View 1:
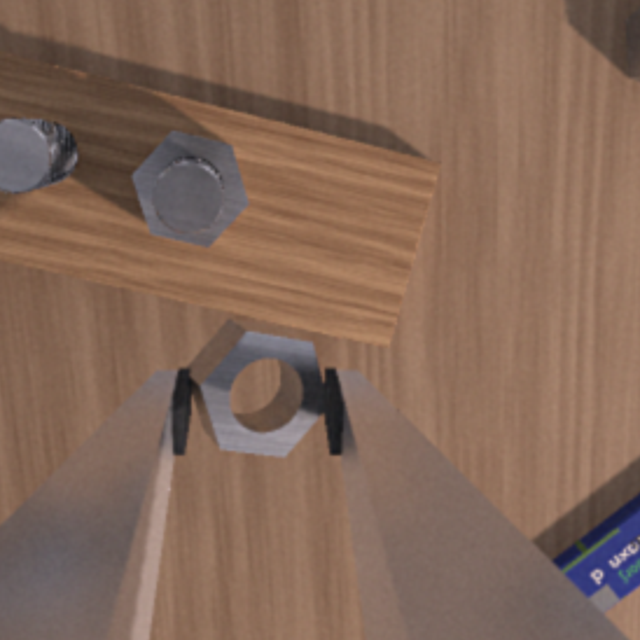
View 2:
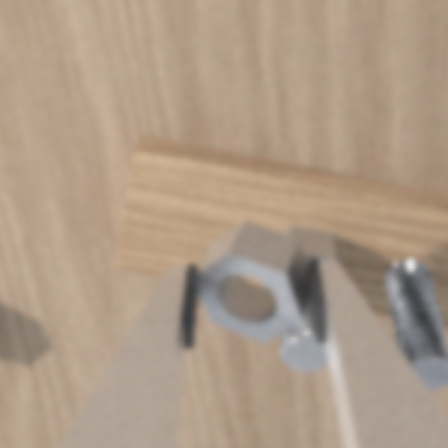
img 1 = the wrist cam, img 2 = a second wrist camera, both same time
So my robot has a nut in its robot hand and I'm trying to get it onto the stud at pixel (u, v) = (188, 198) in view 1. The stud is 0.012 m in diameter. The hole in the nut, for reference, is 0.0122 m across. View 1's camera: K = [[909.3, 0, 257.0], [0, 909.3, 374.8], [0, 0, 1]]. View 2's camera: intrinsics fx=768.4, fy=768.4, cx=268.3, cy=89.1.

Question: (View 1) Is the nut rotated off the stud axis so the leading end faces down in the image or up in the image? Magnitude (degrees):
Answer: 0 degrees
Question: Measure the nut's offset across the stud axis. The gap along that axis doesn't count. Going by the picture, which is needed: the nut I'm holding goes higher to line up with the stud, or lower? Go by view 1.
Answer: higher
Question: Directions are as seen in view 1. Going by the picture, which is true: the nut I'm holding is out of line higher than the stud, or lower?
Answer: lower
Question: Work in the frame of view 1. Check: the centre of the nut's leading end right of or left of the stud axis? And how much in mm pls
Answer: Right, 9.2 mm
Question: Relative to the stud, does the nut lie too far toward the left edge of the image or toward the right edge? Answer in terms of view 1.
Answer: It lies too far toward the right edge.
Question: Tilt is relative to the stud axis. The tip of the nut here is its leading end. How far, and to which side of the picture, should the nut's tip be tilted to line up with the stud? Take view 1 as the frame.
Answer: 16° to the right
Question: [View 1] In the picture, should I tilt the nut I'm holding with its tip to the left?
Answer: No
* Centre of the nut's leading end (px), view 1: [246, 379]
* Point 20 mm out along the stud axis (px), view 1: [185, 208]
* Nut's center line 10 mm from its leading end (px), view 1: [266, 395]
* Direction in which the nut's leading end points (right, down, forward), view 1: [-0.32, -0.25, 0.91]
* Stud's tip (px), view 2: [306, 355]
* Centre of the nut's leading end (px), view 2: [262, 263]
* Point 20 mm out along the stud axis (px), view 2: [309, 435]
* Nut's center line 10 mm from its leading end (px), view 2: [246, 298]
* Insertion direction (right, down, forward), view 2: [0.01, -0.50, 0.87]
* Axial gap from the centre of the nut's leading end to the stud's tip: 3.0 mm
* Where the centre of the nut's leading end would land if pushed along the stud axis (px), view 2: [262, 253]
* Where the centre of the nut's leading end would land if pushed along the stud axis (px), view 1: [245, 374]
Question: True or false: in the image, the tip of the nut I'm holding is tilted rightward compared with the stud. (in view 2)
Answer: True
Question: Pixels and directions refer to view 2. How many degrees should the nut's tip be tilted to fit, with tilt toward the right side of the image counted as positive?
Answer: -16°
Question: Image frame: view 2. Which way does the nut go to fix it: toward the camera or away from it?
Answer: Away from the camera, 29.6 mm.
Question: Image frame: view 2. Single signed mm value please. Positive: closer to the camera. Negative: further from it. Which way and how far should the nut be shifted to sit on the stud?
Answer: -29.6
